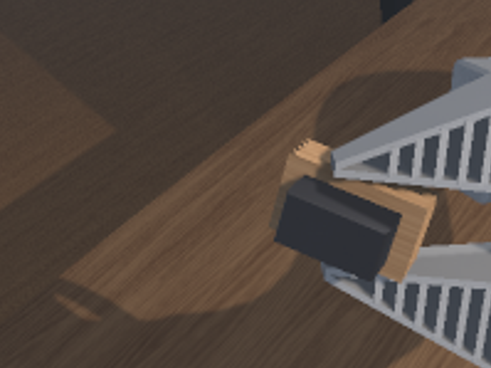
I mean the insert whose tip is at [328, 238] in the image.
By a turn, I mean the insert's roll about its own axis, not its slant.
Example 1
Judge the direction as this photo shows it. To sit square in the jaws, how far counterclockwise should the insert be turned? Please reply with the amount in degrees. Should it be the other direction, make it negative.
11
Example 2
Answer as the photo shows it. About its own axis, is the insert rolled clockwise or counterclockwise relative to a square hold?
Clockwise
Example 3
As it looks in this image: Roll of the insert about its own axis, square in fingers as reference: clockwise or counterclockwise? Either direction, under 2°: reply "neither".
Clockwise
